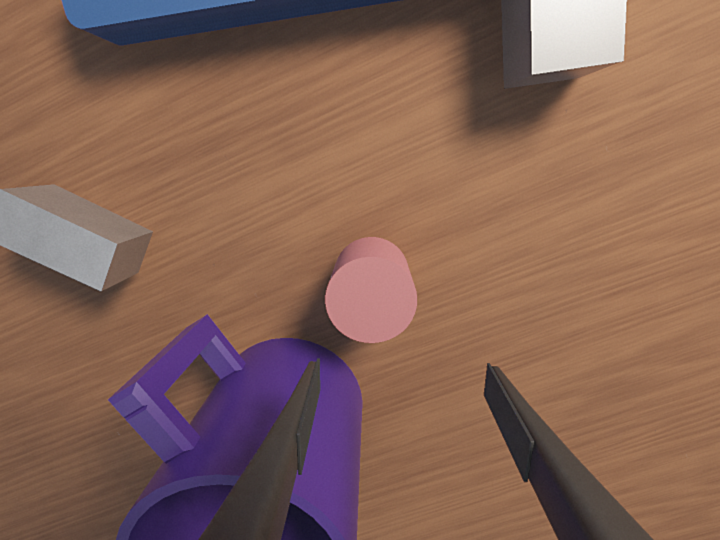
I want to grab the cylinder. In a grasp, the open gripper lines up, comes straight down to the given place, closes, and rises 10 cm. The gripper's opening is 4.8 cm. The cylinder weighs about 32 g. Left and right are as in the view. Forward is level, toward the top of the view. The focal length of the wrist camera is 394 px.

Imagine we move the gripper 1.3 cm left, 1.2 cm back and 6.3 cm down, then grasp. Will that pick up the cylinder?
No.

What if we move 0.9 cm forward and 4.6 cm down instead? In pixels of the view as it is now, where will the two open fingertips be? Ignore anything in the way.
(334, 293) and (455, 296)

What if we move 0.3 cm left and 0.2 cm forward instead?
(311, 366) and (476, 371)

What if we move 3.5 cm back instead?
(323, 473) and (475, 478)

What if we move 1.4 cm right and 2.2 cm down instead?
(367, 340) and (507, 344)

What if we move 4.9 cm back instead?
(324, 506) and (471, 512)

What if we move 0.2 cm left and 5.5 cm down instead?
(331, 306) and (443, 308)

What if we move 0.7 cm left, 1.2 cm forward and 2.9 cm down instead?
(310, 301) and (446, 304)

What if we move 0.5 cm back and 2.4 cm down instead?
(329, 350) and (465, 353)
